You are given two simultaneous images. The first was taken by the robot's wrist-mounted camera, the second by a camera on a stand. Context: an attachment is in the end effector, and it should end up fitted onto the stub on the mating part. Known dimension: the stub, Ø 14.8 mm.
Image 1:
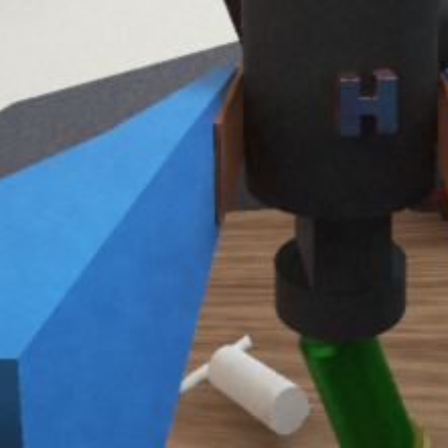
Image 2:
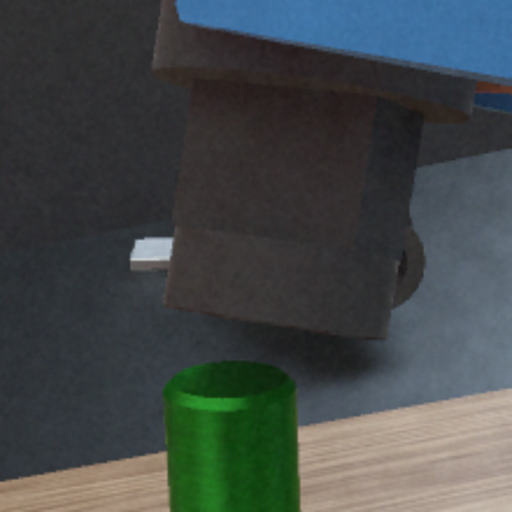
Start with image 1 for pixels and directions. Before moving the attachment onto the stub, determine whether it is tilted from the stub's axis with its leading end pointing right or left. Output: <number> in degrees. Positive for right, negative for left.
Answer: -20

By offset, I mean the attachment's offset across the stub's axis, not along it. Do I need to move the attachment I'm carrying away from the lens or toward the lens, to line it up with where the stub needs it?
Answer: I need to move it away from the lens.
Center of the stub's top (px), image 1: [332, 325]
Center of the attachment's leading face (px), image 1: [340, 303]
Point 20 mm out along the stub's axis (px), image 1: [296, 235]
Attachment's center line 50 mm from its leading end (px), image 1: [340, 45]
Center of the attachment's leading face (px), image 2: [273, 324]
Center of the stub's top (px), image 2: [229, 379]
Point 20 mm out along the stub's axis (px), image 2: [221, 203]
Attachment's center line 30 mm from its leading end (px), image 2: [316, 54]
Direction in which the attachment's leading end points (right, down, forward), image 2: [-0.15, 0.99, 0.01]
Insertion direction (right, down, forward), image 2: [0.06, 0.96, 0.28]
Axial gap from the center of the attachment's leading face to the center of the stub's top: 5.9 mm
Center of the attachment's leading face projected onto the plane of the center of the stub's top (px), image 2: [275, 374]
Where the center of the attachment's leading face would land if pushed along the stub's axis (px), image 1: [351, 330]

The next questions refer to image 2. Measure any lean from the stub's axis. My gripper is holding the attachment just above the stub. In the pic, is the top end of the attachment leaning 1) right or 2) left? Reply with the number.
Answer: 1

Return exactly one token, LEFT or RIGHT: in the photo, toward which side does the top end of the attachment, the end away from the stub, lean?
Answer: RIGHT
